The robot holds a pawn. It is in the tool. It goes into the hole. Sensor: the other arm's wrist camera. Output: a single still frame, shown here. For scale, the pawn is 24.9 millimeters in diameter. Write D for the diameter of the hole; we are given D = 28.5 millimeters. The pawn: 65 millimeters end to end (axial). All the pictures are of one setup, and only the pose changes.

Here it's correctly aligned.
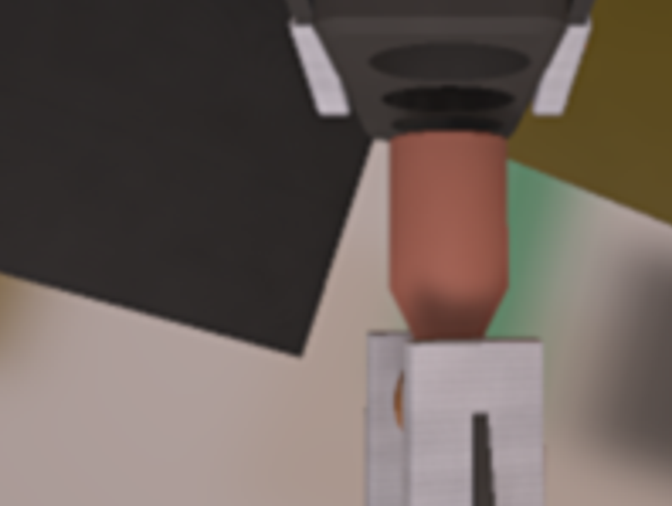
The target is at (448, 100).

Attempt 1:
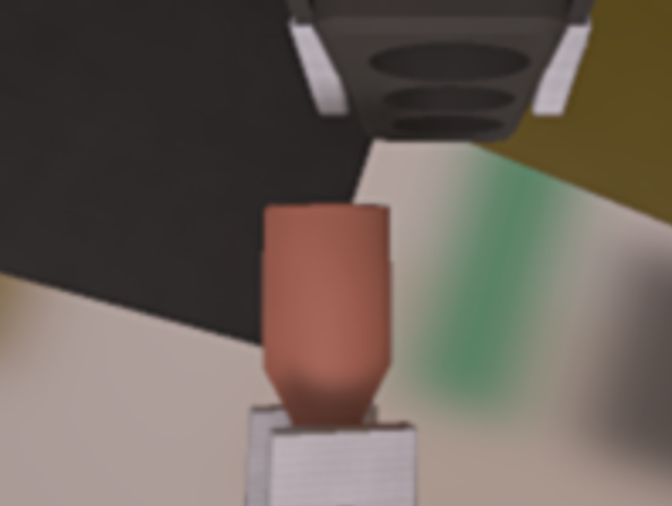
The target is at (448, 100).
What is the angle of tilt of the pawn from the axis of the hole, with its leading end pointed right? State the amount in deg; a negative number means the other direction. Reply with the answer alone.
-1

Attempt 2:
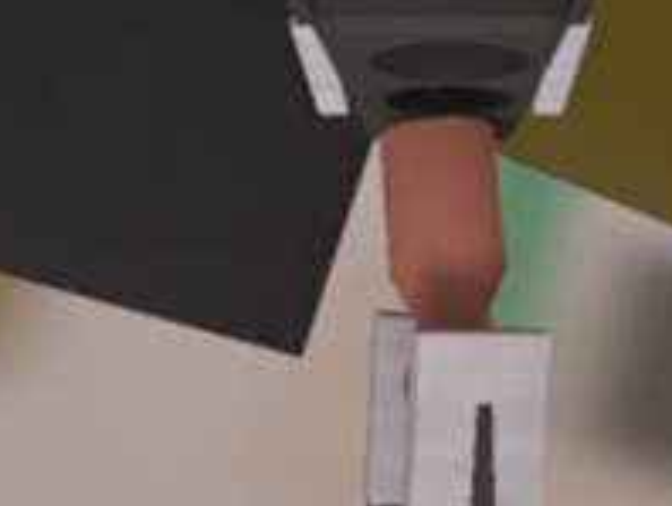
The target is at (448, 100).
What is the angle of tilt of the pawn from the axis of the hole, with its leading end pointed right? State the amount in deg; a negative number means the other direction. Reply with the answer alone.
-5

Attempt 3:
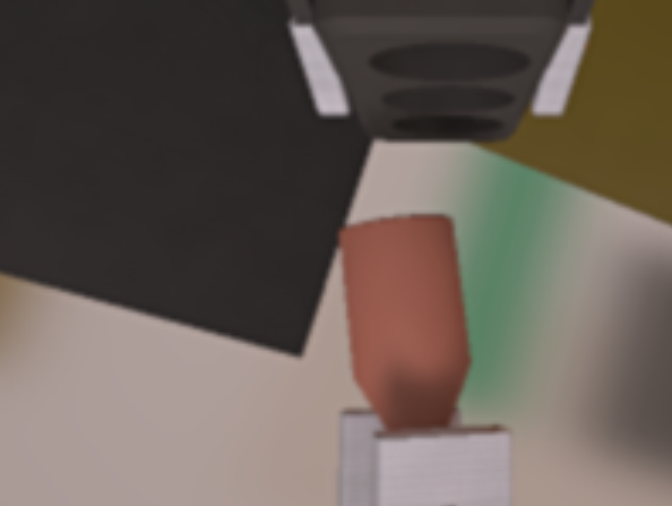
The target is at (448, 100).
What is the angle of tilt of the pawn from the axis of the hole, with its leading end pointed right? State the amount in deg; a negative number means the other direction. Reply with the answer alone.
-7

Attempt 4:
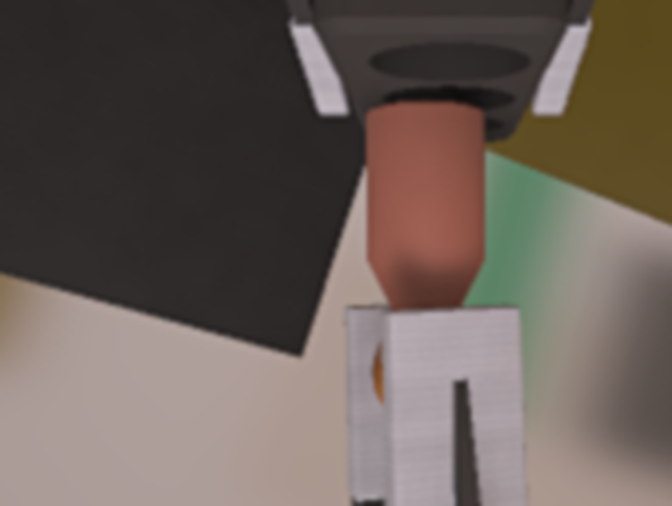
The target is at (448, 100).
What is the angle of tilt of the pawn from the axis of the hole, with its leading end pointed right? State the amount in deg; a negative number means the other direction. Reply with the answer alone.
0

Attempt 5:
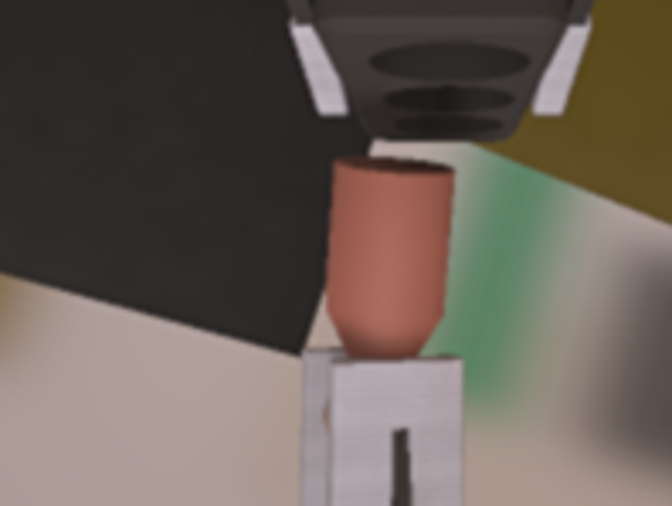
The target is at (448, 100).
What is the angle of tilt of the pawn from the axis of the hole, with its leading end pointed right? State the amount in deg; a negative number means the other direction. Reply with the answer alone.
4

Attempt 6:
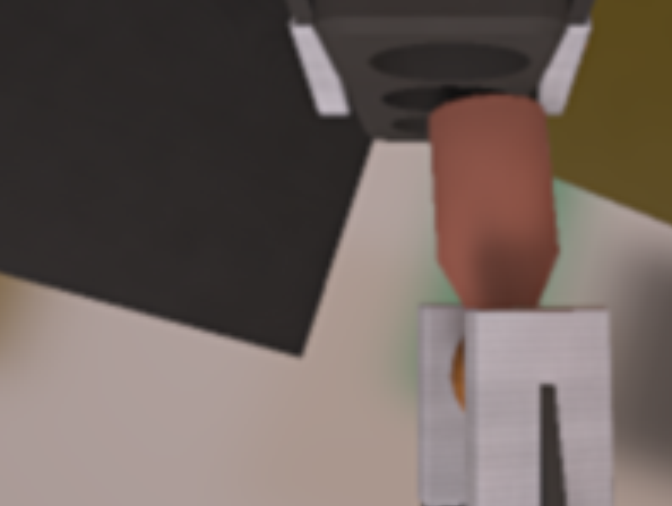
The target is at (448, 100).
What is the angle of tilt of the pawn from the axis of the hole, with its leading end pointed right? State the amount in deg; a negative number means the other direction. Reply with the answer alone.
-4
